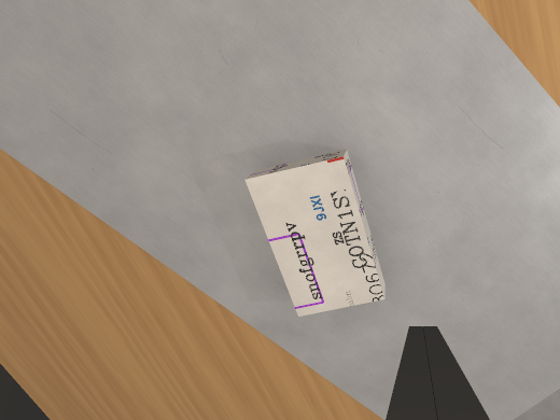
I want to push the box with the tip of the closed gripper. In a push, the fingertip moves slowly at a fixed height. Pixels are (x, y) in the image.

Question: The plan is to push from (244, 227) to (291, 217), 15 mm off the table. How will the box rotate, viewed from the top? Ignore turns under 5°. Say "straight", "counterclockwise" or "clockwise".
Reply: clockwise

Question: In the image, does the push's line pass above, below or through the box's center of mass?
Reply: Above it

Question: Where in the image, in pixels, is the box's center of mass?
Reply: (321, 236)
